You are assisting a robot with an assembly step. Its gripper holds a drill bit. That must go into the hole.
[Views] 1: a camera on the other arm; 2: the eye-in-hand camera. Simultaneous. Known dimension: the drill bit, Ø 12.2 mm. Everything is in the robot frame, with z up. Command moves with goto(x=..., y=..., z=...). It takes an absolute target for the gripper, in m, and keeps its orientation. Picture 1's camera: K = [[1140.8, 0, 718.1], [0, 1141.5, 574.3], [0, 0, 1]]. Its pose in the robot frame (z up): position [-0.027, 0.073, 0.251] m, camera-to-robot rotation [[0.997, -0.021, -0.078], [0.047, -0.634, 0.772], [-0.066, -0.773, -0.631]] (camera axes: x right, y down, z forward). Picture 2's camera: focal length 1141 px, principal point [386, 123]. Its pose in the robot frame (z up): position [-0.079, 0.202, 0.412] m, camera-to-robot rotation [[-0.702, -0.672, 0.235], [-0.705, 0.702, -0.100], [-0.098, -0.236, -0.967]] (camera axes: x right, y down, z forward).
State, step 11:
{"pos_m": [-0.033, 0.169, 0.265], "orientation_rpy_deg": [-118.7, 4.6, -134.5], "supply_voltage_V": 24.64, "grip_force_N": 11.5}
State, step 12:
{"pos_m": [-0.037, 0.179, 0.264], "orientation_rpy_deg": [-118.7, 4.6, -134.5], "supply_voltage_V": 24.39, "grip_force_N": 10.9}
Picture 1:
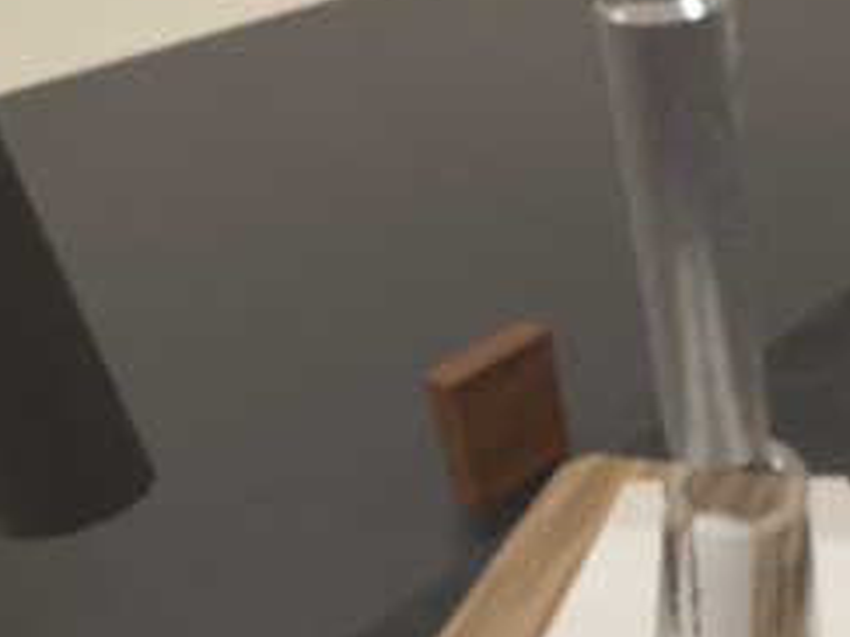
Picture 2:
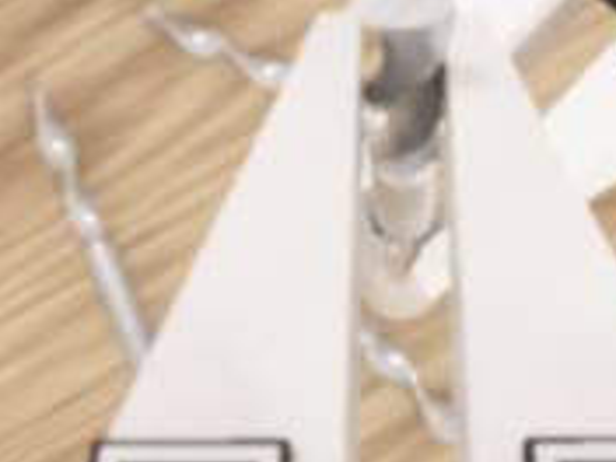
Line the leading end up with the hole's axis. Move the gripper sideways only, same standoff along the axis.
goto(x=-0.035, y=0.178, z=0.264)
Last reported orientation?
[-118.7, 4.6, -134.5]
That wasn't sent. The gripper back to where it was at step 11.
goto(x=-0.033, y=0.169, z=0.265)
